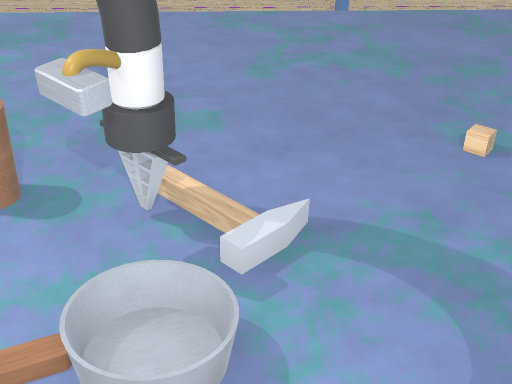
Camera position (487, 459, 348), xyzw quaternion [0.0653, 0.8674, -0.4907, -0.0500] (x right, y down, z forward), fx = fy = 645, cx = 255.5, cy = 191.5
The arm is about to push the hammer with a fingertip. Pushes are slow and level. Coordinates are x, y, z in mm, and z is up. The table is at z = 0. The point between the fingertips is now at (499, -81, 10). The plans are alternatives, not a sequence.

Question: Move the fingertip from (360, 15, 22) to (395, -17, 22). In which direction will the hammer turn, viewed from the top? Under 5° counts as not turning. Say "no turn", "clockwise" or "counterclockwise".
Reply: no turn

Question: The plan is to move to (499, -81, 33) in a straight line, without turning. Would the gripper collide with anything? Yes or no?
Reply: No

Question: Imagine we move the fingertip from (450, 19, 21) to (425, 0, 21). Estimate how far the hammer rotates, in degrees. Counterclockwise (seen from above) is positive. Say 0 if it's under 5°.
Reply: 0

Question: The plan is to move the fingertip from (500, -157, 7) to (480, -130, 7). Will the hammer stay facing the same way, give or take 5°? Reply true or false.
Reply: true

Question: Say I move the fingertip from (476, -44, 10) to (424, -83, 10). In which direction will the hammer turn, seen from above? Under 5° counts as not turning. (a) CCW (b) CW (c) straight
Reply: b

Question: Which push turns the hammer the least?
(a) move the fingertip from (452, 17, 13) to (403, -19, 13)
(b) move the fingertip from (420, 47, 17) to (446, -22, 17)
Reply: (a)

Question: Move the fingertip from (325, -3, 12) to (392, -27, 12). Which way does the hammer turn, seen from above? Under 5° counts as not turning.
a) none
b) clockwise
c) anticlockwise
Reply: c

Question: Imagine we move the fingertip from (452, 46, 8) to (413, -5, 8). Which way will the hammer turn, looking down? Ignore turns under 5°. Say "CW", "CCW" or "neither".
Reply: neither

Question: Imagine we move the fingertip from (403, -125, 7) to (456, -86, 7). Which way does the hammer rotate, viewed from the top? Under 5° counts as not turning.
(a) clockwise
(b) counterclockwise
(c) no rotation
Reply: b

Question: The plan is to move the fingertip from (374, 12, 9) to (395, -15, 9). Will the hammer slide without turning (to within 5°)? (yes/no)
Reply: yes

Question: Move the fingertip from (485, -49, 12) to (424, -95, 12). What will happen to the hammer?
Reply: It slides, and turns clockwise by about 25° (seen from above).

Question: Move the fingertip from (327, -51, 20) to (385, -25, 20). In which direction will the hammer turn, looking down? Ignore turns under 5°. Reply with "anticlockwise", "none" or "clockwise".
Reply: anticlockwise

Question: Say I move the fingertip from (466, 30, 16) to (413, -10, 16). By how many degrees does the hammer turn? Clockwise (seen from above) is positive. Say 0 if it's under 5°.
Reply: 0
